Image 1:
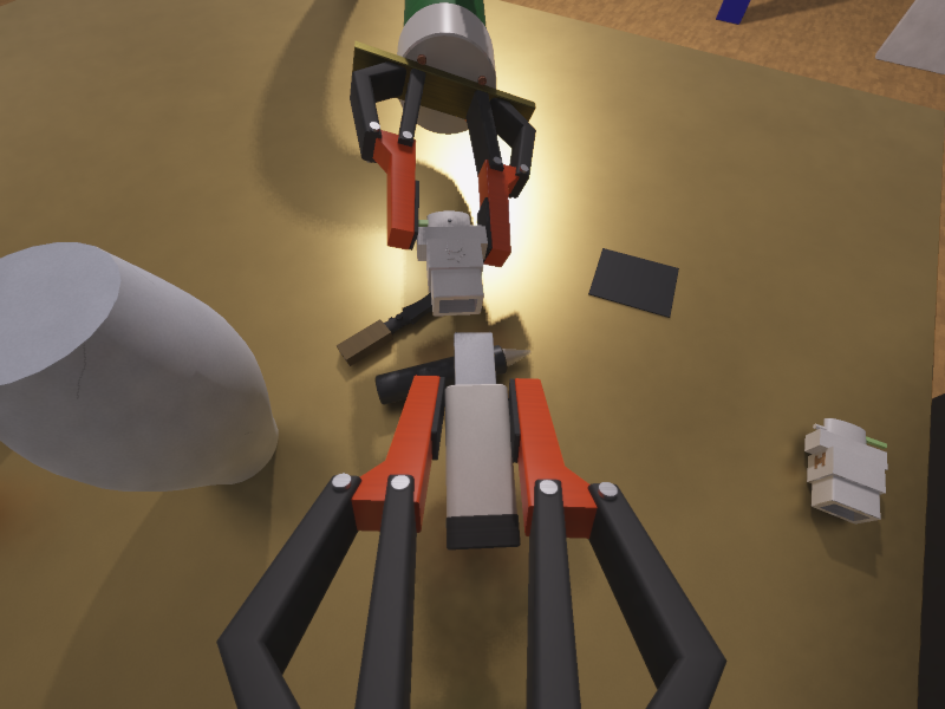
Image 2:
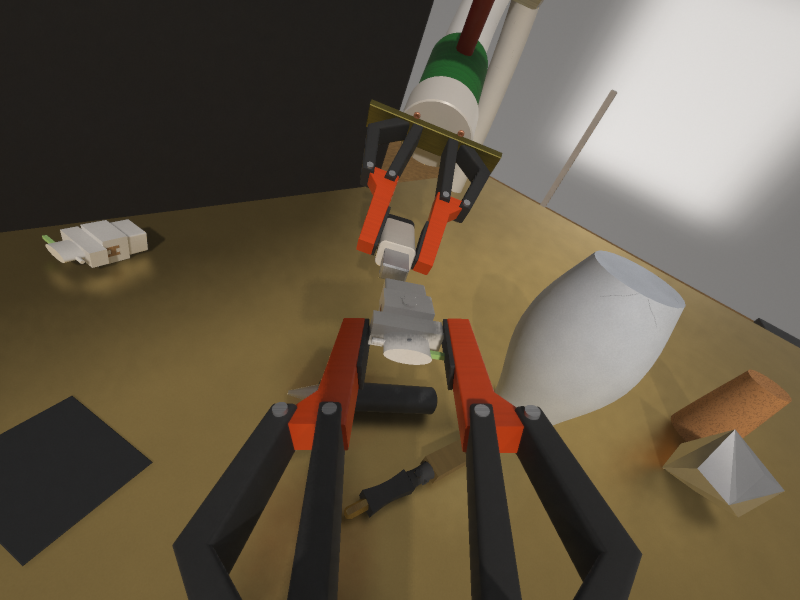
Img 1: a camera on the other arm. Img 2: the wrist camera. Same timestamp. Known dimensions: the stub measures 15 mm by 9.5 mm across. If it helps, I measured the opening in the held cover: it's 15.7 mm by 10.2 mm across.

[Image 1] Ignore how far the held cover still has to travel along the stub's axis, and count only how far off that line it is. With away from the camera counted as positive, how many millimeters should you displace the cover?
-1.6 mm
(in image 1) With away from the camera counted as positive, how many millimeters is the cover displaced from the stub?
1.6 mm
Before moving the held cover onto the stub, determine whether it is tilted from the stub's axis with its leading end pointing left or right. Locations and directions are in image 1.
right
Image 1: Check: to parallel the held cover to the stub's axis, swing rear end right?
yes
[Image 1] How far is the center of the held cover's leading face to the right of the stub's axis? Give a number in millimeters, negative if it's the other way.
-5.5
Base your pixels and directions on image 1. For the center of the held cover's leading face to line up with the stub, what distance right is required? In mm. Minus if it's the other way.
+5.5
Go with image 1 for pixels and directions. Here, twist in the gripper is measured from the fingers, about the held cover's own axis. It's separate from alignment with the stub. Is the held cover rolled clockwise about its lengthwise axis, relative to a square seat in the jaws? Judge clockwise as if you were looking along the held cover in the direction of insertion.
yes
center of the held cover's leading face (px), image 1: (458, 306)
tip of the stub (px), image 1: (472, 336)
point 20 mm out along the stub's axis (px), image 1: (470, 294)
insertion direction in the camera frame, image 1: [0.04, 0.91, -0.42]
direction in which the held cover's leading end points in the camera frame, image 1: [0.11, 0.90, -0.41]
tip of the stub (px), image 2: (393, 274)
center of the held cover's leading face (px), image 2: (401, 294)
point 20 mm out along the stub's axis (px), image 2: (392, 292)
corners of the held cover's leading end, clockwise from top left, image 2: (385, 277), (425, 285), (417, 309), (378, 302)
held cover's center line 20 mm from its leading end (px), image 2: (403, 316)
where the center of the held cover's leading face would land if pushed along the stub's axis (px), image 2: (402, 280)
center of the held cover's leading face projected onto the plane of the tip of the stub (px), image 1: (459, 339)
